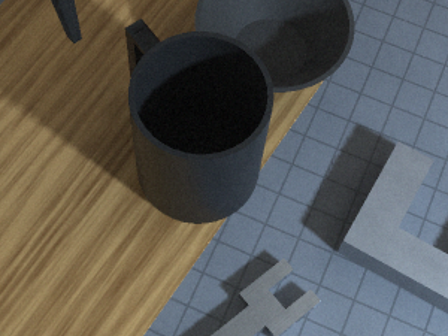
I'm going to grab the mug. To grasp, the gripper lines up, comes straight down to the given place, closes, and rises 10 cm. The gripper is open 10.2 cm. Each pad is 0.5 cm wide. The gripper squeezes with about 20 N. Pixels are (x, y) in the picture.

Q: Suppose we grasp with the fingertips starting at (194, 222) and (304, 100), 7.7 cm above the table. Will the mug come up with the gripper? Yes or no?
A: No
